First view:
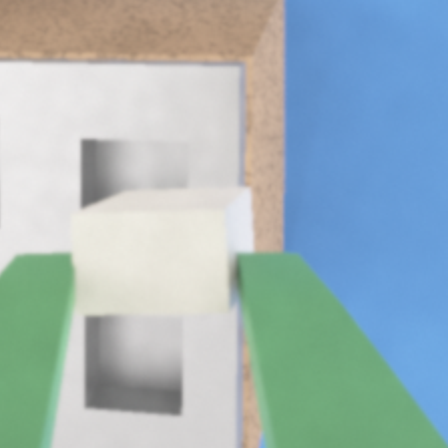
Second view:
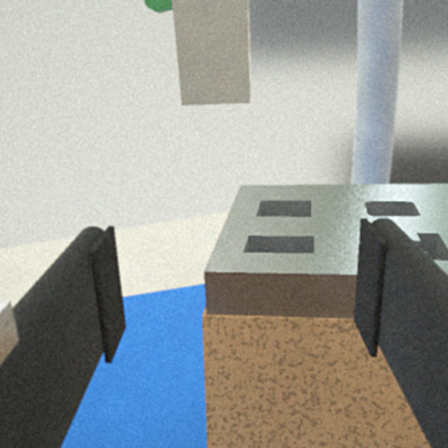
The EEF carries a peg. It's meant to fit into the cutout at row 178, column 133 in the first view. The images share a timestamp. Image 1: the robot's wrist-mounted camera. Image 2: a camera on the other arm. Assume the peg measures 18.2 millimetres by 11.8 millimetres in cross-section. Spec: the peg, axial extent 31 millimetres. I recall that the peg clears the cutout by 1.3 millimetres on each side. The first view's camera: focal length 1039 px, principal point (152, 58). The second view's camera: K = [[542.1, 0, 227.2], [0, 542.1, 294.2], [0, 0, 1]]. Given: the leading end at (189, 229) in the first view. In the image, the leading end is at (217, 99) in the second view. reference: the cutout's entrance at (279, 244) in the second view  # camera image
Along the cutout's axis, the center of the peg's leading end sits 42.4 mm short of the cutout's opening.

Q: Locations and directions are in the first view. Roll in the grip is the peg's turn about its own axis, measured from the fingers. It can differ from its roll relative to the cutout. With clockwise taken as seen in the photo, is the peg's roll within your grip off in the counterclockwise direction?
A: Yes
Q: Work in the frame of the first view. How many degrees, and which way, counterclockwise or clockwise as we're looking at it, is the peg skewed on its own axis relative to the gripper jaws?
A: 3 degrees counterclockwise
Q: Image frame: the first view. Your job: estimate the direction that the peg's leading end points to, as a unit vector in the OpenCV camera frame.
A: [0.19, 0.04, 0.98]
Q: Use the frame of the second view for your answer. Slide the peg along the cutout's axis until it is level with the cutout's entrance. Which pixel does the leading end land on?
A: (224, 244)
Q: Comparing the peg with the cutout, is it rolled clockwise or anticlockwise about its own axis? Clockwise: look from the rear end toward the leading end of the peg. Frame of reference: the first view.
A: Anticlockwise
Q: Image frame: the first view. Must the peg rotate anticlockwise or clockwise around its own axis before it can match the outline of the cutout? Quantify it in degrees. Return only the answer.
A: Clockwise, 4 degrees
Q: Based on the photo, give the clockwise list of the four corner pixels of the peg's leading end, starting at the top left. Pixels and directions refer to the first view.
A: (126, 190), (250, 186), (254, 269), (130, 271)
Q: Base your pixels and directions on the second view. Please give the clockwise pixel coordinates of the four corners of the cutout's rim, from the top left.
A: (248, 235), (313, 236), (314, 253), (243, 252)
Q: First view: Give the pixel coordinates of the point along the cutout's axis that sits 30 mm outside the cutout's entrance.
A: (96, 210)
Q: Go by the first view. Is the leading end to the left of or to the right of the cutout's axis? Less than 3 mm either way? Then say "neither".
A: Right
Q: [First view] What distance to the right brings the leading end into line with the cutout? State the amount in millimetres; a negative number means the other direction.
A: -17
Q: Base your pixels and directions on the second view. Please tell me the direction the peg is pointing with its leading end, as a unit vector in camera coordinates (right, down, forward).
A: [0.05, 0.85, 0.53]
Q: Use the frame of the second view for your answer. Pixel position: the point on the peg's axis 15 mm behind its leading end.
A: (213, 39)
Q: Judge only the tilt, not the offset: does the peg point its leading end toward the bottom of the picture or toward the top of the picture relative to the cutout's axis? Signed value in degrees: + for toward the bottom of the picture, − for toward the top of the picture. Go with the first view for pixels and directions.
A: 6
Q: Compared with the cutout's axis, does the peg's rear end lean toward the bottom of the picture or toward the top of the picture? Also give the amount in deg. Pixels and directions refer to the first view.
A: Up, 6 degrees
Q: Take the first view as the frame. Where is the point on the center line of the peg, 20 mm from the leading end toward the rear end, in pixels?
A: (166, 248)
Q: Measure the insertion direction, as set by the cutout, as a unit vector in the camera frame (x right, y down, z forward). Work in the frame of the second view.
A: [0.04, 0.89, 0.45]
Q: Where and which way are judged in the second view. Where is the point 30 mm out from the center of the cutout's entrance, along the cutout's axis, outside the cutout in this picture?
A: (279, 144)
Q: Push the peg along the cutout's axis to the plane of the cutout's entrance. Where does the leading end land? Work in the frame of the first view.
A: (223, 178)
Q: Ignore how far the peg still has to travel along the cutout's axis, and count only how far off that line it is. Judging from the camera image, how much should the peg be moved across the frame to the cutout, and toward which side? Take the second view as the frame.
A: 17 mm toward the right
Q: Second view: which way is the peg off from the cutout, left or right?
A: left
